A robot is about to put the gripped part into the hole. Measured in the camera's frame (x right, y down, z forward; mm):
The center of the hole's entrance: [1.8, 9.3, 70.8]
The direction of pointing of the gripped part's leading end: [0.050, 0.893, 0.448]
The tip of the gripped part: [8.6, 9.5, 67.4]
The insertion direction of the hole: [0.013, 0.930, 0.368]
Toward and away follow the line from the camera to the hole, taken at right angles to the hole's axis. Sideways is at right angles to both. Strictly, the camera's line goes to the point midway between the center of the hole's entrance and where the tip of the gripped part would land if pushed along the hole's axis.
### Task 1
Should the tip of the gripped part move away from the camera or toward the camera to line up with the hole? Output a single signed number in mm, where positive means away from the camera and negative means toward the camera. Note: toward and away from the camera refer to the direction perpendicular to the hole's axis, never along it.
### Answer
+2.7
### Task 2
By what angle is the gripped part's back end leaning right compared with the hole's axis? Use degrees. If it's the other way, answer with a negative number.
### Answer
-2
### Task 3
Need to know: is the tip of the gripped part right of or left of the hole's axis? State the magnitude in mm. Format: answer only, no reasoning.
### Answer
right, 7.0 mm
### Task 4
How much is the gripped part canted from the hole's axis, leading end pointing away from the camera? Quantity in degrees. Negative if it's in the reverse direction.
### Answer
+5
